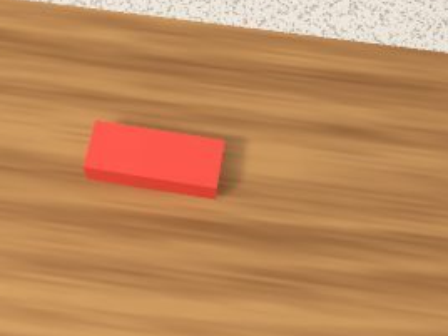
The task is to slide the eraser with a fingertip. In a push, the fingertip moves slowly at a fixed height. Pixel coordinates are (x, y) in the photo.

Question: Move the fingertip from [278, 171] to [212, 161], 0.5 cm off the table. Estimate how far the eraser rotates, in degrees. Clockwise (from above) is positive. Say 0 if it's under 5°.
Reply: 0
